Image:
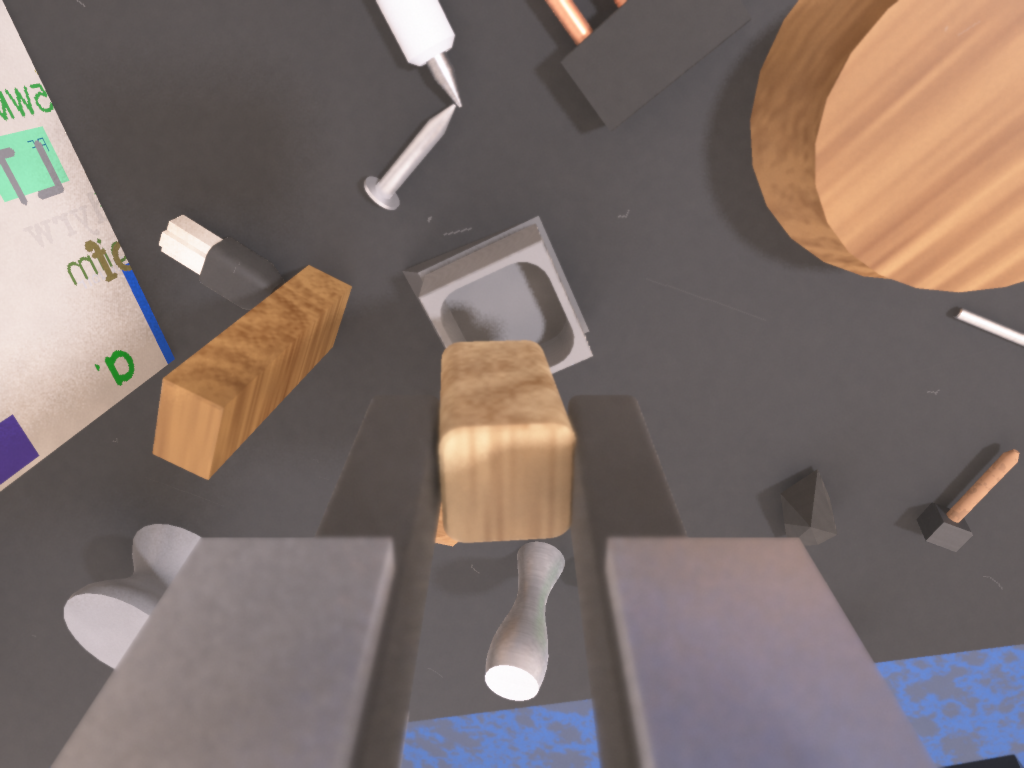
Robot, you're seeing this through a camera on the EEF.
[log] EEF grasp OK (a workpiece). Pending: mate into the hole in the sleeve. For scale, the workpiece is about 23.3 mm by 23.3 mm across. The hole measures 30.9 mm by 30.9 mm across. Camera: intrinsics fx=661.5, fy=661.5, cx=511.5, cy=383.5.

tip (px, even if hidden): (493, 387)
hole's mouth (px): (508, 328)
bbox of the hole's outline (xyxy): [429, 251, 583, 397]
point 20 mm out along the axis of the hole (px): (510, 356)
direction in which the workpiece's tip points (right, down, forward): [-0.09, -0.40, 0.91]
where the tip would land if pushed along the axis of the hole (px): (492, 344)
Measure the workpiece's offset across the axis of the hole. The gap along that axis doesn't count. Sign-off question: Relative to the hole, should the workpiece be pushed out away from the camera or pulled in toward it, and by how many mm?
In toward the camera, 4.6 mm
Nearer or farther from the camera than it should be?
farther
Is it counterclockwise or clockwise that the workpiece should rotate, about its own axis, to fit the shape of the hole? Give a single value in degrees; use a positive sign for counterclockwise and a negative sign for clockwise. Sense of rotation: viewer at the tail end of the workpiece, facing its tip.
25
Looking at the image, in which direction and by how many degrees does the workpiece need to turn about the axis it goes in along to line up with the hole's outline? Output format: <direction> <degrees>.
counterclockwise 25
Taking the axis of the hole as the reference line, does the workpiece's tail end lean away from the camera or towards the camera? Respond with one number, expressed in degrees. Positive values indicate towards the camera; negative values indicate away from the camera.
1
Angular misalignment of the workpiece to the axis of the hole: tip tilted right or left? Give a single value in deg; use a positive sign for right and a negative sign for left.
-3
